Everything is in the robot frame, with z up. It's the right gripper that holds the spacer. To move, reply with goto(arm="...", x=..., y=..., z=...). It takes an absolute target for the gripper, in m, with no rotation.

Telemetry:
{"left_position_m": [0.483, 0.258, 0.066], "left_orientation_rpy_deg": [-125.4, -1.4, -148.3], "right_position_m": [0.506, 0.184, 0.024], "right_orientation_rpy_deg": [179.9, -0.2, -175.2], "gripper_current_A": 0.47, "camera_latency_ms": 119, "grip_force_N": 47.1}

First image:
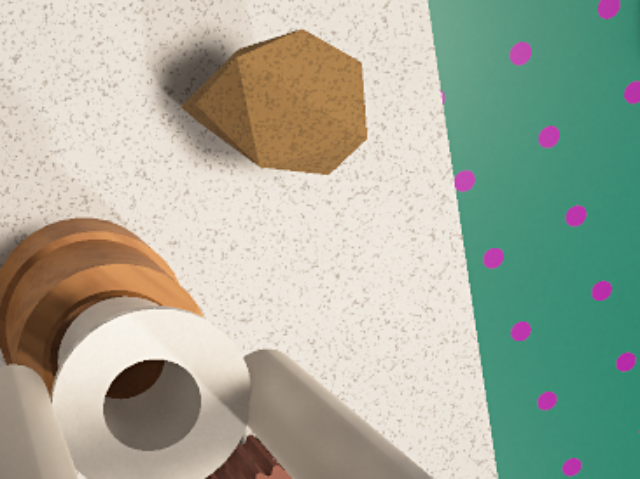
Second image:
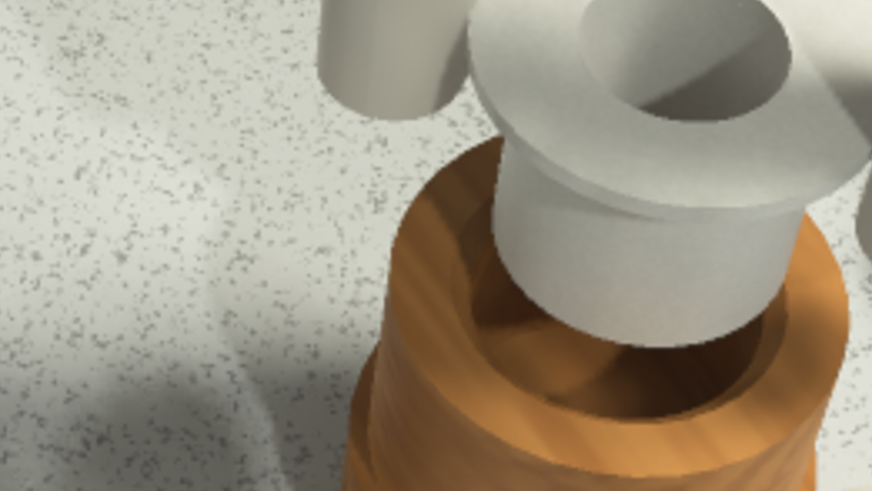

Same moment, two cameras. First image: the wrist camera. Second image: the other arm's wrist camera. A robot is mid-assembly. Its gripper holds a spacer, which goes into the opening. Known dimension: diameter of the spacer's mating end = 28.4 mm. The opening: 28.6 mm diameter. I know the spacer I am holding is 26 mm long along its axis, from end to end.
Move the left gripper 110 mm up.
goto(arm="left", x=0.483, y=0.258, z=0.176)

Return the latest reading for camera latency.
119 ms
